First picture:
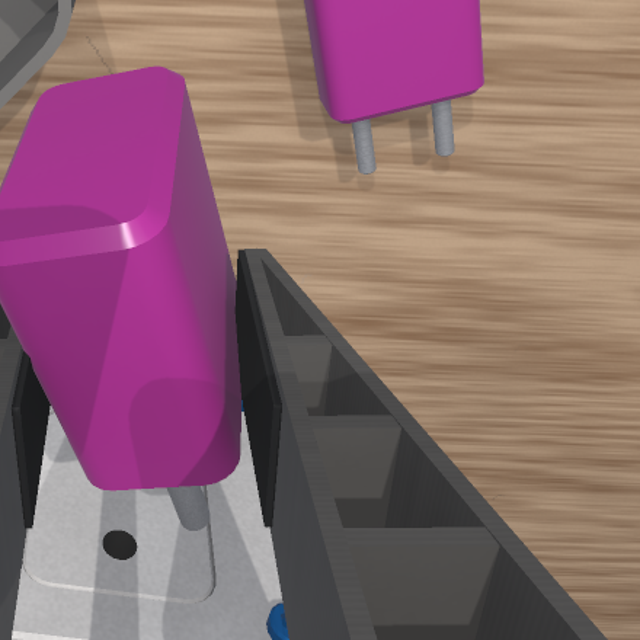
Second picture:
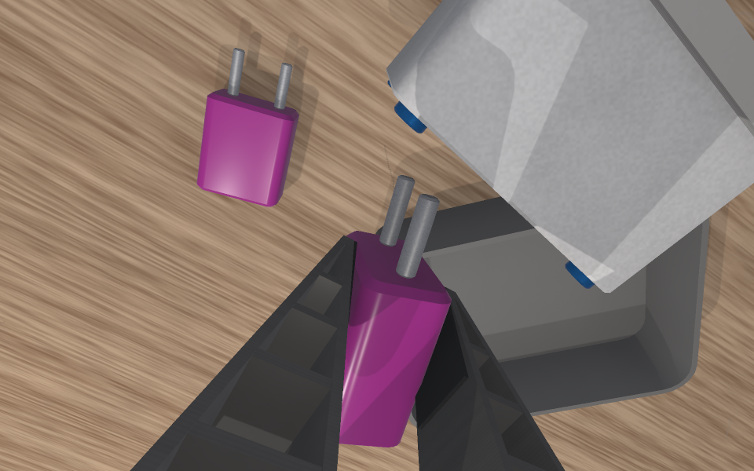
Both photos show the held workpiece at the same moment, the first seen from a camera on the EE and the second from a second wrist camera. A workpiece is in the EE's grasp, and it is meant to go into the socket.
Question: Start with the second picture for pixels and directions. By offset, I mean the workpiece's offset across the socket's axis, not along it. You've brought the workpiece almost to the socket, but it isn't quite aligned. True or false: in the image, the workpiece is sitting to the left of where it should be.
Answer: True
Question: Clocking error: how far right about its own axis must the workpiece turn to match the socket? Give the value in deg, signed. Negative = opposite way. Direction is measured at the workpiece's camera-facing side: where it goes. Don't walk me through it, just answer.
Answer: -7
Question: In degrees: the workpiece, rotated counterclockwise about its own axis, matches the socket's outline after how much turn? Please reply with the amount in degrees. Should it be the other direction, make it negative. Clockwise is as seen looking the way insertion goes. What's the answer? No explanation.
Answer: 7
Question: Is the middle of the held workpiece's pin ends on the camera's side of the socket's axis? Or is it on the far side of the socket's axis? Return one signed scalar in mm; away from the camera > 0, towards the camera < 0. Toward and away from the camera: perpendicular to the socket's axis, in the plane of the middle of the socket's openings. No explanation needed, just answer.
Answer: -5.7
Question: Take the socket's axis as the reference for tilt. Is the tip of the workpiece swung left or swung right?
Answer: It's swung left.
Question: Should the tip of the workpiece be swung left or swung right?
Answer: It should be swung right.
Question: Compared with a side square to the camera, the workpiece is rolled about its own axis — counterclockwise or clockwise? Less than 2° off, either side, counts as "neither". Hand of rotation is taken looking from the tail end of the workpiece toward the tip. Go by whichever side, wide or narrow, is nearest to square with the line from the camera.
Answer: Clockwise
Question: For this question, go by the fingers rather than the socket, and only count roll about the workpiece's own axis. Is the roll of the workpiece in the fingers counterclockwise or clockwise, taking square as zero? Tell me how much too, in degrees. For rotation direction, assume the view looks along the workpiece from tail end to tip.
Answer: Clockwise, 6°
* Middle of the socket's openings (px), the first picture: (120, 494)
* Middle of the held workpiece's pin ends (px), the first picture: (198, 461)
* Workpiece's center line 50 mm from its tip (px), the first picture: (106, 201)
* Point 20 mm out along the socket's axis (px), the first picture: (143, 400)
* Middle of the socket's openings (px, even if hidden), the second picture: (485, 171)
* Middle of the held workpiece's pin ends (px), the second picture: (417, 185)
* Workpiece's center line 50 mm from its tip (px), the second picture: (359, 372)
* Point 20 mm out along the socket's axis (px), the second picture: (423, 232)
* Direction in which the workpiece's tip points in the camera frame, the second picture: [0.27, -0.92, -0.29]
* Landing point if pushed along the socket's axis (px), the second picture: (456, 145)
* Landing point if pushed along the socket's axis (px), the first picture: (182, 516)
